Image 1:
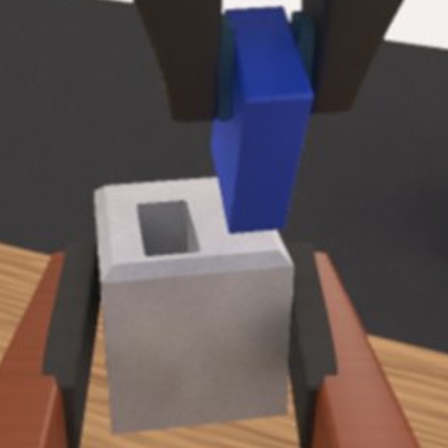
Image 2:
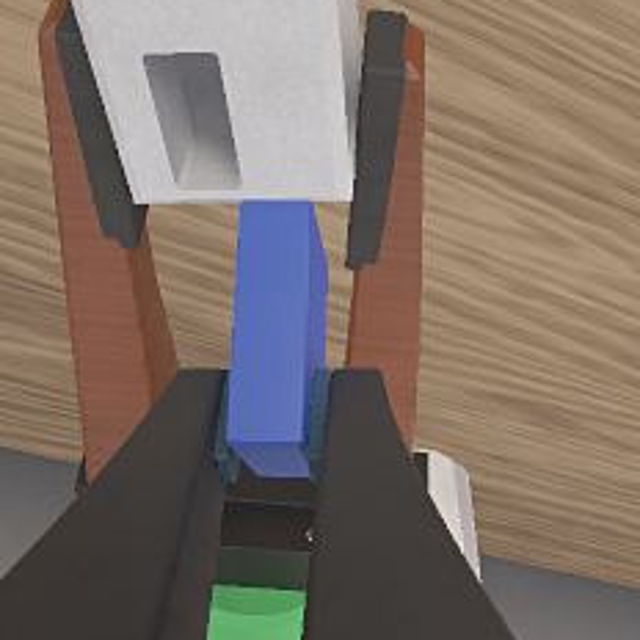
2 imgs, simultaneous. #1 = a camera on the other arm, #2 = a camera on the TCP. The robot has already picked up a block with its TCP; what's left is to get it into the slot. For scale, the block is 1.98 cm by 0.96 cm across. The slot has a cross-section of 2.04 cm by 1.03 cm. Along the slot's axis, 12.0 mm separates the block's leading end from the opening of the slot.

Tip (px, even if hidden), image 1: (245, 187)
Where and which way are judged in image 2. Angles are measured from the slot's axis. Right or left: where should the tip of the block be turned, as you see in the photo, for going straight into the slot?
right
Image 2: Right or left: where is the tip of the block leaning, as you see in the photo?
left
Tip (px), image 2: (287, 234)
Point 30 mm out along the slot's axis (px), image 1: (162, 76)
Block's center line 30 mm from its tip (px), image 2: (277, 441)
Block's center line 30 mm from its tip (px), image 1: (264, 63)
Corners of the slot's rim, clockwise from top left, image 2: (140, 53), (217, 52), (243, 189), (176, 190)
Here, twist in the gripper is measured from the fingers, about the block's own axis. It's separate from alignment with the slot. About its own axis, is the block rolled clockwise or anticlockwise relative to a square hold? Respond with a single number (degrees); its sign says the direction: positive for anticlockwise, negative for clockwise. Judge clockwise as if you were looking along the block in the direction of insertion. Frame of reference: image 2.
0.0
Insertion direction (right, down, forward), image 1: [0.01, 0.92, 0.39]
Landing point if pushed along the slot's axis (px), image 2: (295, 184)
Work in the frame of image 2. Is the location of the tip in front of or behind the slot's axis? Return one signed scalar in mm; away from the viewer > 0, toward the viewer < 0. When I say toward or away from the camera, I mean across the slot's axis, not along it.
4.3
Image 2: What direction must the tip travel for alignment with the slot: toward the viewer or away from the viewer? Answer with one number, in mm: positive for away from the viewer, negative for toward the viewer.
-4.3
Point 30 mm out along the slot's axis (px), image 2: (154, 261)
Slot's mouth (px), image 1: (166, 226)
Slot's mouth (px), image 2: (195, 126)
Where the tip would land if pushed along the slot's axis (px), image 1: (245, 246)
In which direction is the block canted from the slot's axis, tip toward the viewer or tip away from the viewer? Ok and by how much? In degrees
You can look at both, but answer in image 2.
Toward, 24.7 degrees
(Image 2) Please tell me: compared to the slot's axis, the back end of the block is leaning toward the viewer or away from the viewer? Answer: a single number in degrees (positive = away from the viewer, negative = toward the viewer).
24.7
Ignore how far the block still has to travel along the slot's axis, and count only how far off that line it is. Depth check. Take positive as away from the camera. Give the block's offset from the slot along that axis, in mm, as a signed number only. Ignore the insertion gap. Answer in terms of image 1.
-7.4
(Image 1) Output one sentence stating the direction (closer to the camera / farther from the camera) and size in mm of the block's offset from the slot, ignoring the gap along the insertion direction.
The block is 7.4 mm closer to the camera.
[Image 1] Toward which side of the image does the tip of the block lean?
Left
